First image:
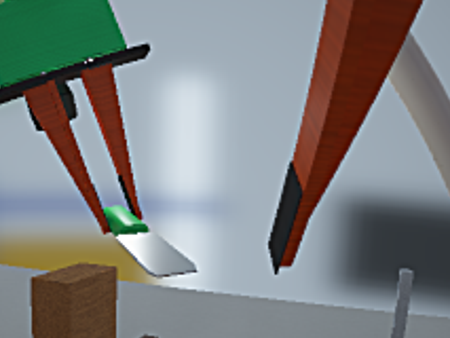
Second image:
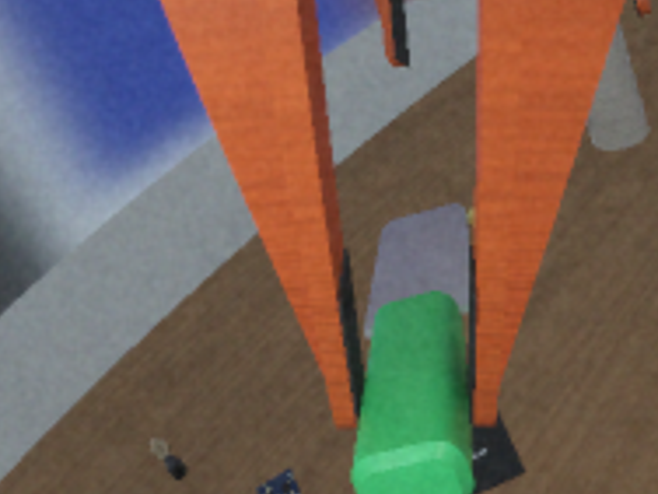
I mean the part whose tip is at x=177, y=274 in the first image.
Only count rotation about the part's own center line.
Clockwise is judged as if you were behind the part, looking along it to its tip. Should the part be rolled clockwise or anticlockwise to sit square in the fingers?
Clockwise

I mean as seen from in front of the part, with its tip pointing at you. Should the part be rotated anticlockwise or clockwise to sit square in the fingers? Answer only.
Anticlockwise

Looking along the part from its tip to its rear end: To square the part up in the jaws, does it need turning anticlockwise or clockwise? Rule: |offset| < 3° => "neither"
Anticlockwise

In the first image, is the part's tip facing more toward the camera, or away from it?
Toward
